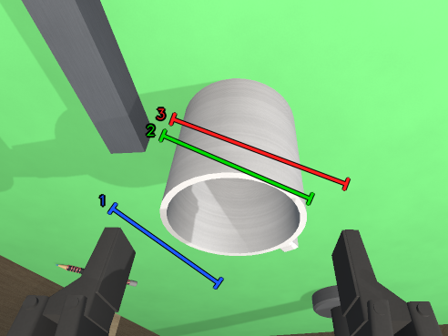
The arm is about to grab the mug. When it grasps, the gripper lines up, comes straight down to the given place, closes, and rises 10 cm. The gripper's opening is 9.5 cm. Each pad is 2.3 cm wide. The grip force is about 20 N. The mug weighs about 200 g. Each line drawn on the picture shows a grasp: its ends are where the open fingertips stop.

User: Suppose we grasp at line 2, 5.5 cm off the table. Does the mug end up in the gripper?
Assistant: Yes.
